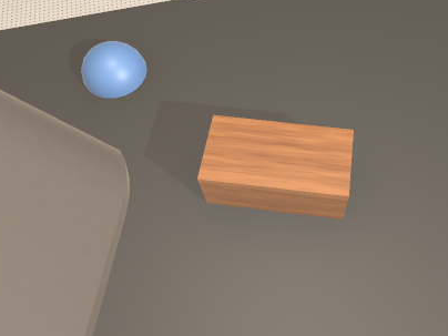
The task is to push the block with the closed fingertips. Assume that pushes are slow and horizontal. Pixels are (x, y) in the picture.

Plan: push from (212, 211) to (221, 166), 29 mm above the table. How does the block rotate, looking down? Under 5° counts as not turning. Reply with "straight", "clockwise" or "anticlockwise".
clockwise
